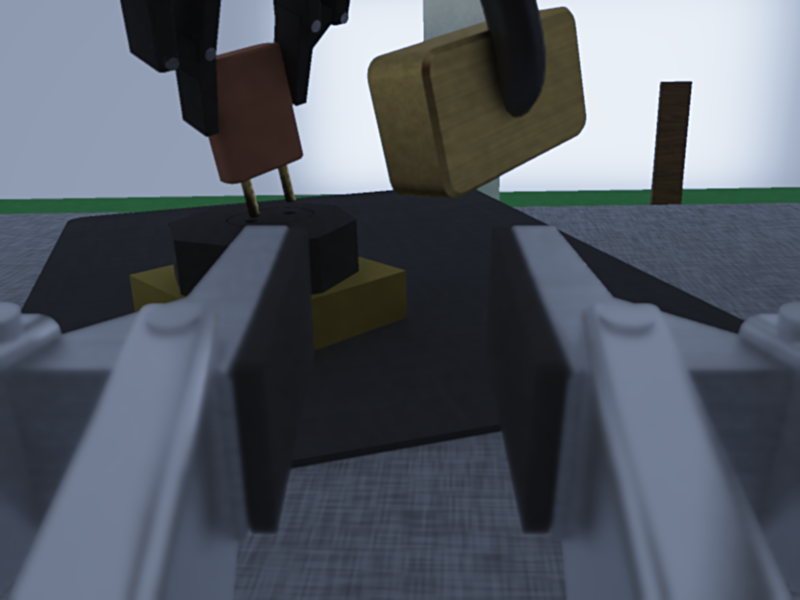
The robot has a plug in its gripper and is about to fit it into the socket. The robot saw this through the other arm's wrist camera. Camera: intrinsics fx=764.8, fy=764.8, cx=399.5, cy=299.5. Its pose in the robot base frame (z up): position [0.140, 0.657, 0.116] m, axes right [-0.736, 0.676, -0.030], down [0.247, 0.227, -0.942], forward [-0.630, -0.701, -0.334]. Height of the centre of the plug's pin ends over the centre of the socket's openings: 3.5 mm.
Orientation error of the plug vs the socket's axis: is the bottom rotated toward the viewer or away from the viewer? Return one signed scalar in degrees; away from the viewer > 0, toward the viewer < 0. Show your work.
If it were straight, the plug would be seen about 78° from end-on
It's seen about 73° from end-on
Its back end leans 78 - 73 = 5° toward the viewer, so its bottom points away from the viewer
So: 5

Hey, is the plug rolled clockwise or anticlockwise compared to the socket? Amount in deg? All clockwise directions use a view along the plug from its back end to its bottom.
anticlockwise, 3°

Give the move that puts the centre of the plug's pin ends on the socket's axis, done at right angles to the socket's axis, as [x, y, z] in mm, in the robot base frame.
[0.8, -1.1, 0.0]

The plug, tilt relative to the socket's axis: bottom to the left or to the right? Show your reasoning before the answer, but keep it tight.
Bottom at (273, 208)
50 mm back along its center line: (243, 88)
If it were straight, that would be at (262, 85)
The difference has a component of 19.1 px to the left
At about 2.57 px/mm, that's 19.1 / 2.57 = 7.4 mm
Its back end leans asin(7.4 / 50) = 9° that way, so its bottom points to the right
So: right

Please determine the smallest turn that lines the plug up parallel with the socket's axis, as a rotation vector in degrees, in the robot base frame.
[0, -10, 0]

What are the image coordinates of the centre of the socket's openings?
(270, 216)

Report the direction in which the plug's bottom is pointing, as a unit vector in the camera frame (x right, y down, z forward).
[0.16, 0.89, 0.43]

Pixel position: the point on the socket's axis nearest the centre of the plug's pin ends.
(270, 208)

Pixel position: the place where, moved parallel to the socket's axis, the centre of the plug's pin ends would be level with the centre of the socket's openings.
(273, 216)
